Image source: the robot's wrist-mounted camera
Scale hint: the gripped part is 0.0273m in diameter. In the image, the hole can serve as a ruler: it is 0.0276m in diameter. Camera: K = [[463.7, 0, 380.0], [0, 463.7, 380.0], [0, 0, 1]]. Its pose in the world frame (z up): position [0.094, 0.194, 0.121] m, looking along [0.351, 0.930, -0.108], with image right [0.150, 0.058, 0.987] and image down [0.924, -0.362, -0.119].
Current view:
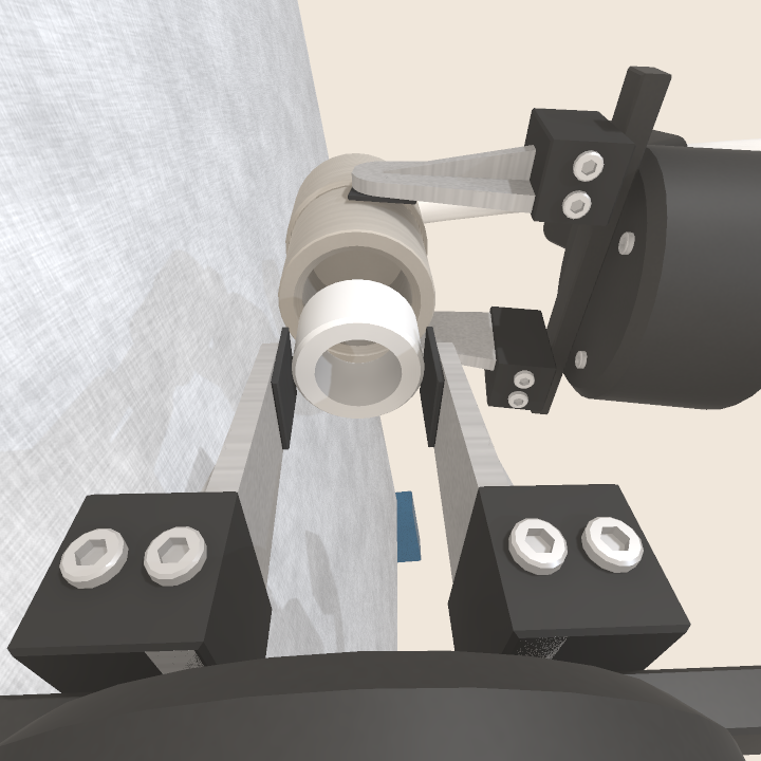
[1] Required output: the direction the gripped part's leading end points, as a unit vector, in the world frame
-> [-0.35, 0.94, -0.04]
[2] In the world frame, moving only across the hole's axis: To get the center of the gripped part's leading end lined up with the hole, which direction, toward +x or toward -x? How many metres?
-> 0.0000 m
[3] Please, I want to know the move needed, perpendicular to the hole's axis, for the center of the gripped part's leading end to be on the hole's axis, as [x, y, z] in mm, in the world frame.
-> [0.0, 0.0, -0.1]
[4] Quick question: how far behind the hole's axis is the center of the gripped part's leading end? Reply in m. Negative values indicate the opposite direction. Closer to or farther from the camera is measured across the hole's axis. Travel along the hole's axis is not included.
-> 0.0000
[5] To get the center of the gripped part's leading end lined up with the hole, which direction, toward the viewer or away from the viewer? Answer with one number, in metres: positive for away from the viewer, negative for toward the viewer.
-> 0.0000
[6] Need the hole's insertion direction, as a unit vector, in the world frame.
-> [-0.35, 0.94, -0.04]
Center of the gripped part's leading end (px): [358, 332]
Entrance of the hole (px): [357, 306]
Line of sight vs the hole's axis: 32°
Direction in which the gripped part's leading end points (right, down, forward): [-0.04, -0.66, 0.75]
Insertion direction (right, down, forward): [-0.04, -0.66, 0.75]
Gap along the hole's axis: 0.0114 m
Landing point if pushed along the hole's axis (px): [358, 306]
